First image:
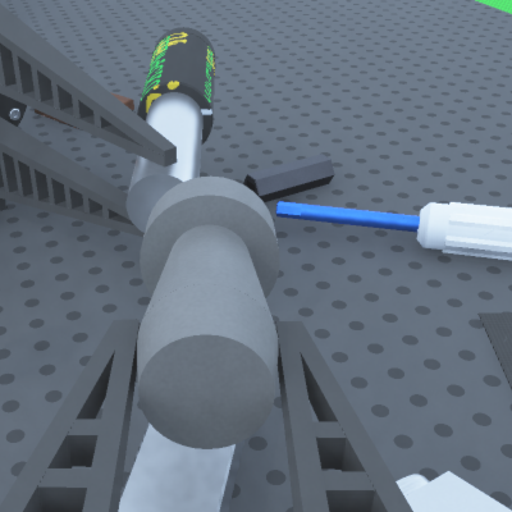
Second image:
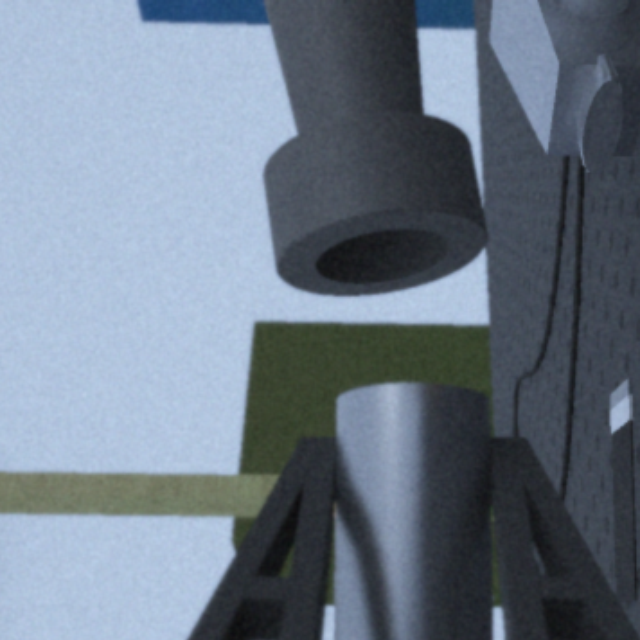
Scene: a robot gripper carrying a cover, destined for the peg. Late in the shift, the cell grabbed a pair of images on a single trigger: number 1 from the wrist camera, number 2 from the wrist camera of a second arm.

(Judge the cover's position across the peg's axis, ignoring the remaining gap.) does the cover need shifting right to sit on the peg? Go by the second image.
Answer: yes
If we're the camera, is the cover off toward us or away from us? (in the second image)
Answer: away from us
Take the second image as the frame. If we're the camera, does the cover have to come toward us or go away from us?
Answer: toward us
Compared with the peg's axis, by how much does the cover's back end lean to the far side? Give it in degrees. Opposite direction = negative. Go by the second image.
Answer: 0
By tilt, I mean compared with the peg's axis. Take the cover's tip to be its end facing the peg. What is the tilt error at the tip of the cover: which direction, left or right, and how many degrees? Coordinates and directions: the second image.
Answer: Right, 9°
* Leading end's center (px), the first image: [210, 239]
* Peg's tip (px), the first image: [161, 206]
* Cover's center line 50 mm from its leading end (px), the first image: [207, 341]
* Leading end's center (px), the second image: [382, 258]
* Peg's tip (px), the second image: [413, 401]
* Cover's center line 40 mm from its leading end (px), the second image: [343, 14]
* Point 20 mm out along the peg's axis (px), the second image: [413, 253]
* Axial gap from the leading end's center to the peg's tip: 25 mm
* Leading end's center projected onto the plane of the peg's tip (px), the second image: [381, 423]
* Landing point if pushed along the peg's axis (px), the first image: [211, 192]
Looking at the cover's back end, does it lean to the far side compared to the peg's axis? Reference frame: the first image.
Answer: No
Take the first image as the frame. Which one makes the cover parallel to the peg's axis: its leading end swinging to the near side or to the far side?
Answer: Near side
